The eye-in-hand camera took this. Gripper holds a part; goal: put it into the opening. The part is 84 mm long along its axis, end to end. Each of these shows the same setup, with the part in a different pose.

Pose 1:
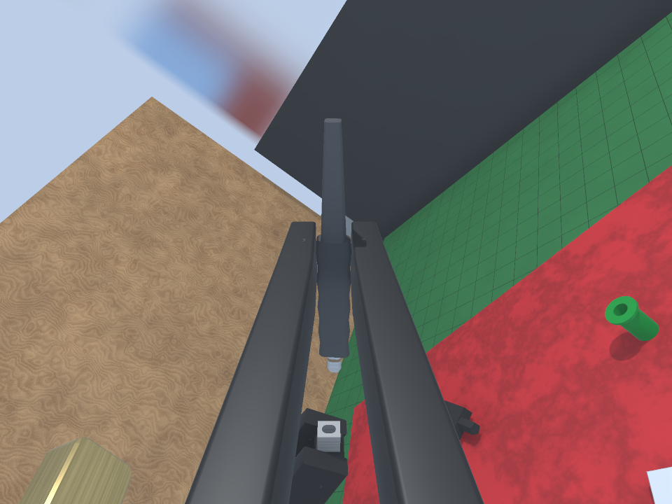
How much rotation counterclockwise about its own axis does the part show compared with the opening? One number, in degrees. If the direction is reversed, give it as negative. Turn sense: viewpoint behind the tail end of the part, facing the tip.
-4.8
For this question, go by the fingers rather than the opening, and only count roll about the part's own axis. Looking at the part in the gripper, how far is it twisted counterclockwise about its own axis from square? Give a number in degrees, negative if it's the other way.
-4.8
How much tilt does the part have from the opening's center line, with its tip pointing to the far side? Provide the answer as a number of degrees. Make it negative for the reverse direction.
-0.7

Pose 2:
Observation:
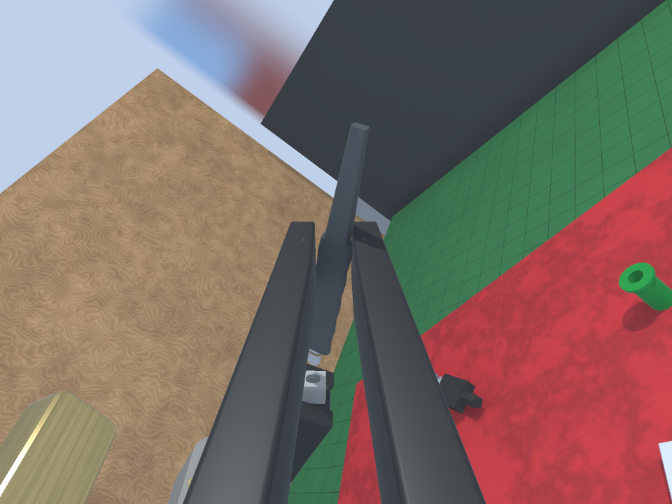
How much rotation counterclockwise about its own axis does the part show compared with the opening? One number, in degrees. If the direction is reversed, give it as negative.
-23.4
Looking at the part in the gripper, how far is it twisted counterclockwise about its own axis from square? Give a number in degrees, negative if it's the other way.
-25.2
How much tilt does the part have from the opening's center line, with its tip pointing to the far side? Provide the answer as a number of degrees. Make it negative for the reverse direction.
+1.8

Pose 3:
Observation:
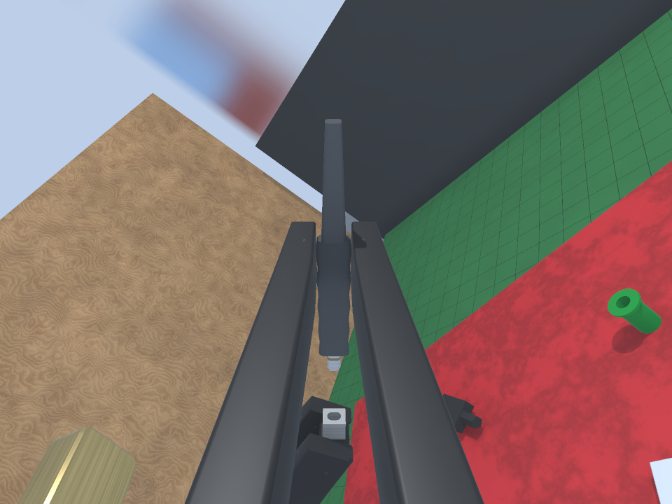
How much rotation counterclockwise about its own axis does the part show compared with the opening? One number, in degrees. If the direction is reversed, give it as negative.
0.0
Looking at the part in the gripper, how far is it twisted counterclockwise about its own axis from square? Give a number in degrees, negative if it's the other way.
0.0
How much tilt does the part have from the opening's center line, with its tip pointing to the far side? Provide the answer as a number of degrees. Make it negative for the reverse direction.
0.0

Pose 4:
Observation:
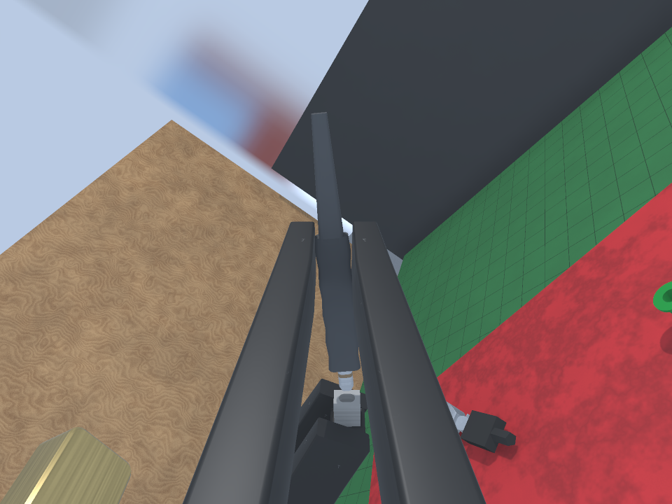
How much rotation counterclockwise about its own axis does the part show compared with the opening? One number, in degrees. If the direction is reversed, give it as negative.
+1.6
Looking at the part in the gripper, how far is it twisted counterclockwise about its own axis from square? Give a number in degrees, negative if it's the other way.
-0.5
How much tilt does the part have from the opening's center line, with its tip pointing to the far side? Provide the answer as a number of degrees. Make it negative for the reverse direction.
-7.3

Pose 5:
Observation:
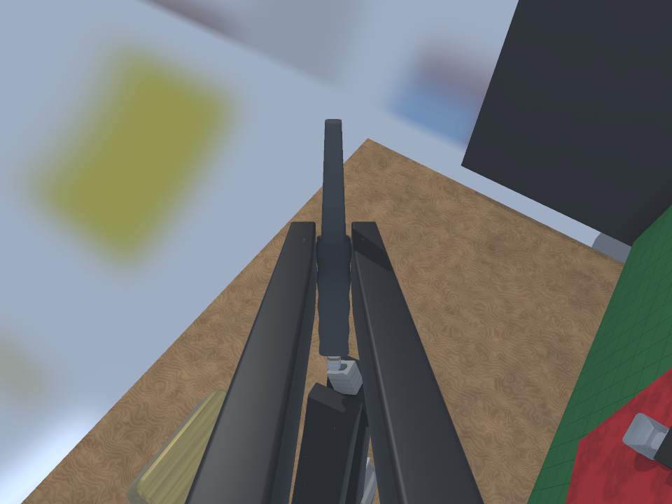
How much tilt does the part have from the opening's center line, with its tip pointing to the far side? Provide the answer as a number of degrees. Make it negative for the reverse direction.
+15.9

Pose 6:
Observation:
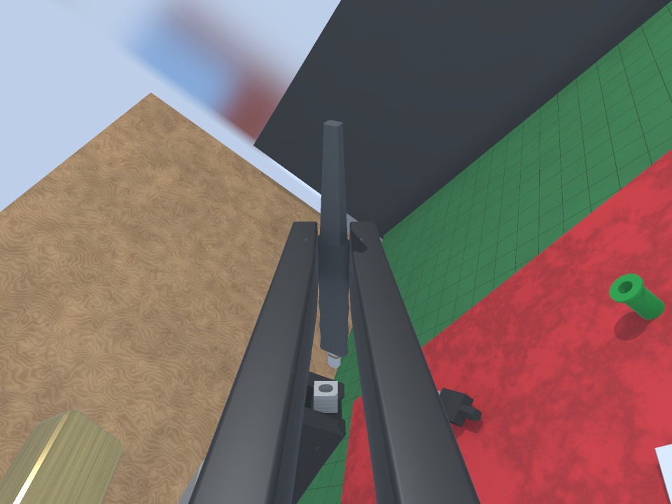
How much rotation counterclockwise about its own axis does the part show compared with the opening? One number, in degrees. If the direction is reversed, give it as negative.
-29.5
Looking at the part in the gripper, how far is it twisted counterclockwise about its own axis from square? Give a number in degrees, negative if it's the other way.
-29.5
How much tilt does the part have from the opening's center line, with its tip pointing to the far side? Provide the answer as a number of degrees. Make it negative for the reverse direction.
+2.8

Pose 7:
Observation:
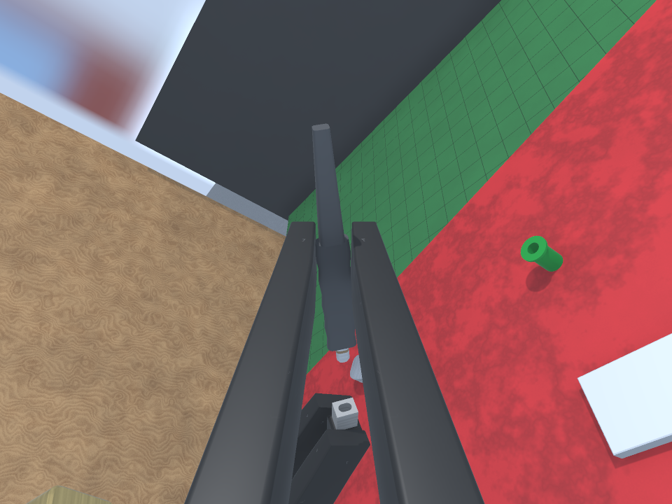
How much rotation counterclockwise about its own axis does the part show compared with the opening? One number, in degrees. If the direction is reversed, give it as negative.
-5.6
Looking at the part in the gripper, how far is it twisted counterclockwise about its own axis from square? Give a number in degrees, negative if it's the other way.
+11.2
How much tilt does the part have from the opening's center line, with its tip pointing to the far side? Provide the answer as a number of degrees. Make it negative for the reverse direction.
+2.1

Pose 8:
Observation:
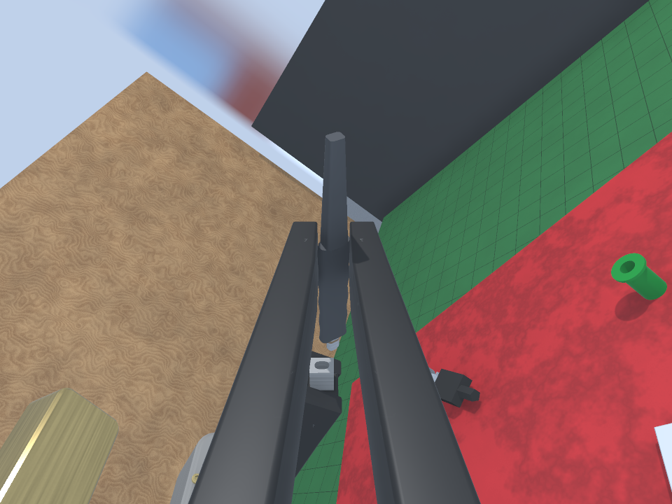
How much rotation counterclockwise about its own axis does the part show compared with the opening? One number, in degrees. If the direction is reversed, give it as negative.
+30.2
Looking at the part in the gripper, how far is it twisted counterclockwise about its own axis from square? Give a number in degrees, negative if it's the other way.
+30.2
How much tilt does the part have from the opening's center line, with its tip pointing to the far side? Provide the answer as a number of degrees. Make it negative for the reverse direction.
+10.1
